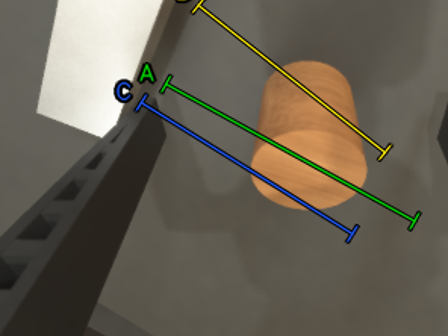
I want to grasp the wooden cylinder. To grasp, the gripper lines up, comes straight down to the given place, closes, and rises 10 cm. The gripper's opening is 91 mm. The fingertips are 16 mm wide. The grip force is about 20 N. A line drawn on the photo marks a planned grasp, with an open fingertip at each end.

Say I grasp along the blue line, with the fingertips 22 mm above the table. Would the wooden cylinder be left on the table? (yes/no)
yes
